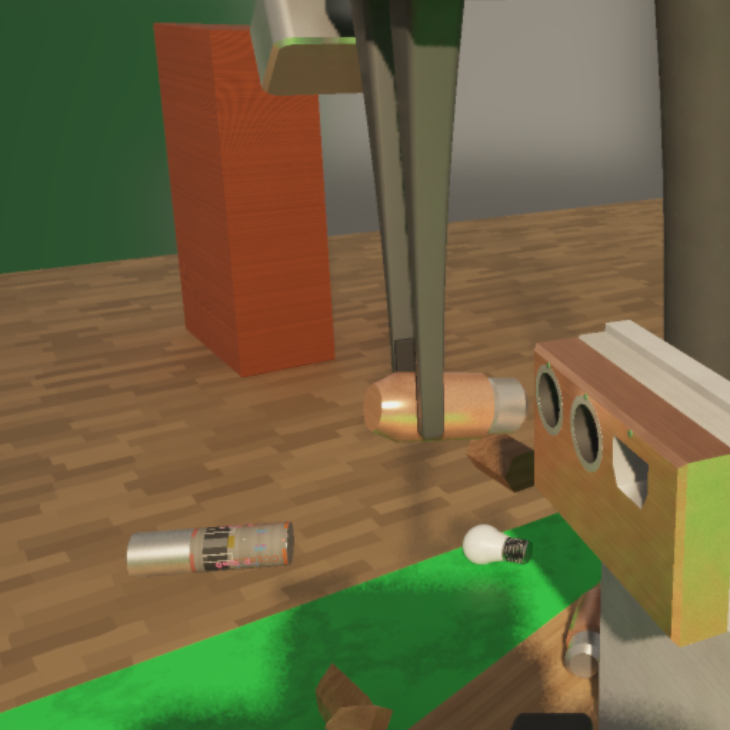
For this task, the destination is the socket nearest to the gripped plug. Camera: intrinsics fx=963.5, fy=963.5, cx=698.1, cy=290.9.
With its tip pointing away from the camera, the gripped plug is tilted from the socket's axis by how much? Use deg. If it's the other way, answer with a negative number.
12
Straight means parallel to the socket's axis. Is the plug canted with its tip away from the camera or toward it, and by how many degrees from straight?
Tip away from the camera, 12°
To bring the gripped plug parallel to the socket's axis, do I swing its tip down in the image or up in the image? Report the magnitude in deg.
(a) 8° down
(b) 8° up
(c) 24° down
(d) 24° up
b
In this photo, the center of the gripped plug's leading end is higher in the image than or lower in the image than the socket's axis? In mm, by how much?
0 mm
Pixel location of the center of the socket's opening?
(548, 400)
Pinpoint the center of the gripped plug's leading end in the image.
(518, 405)
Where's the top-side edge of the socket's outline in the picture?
(544, 372)
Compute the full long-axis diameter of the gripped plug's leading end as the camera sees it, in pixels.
38 px
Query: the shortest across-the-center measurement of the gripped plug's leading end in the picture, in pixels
20 px
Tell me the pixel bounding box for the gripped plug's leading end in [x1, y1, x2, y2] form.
[508, 386, 528, 424]
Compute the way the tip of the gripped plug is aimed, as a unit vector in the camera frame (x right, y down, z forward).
[0.75, 0.06, 0.65]
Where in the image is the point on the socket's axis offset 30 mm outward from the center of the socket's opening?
(456, 415)
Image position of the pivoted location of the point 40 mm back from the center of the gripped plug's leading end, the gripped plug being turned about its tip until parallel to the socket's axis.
(388, 427)
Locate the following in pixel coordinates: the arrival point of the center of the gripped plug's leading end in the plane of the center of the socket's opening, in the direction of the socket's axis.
(548, 399)
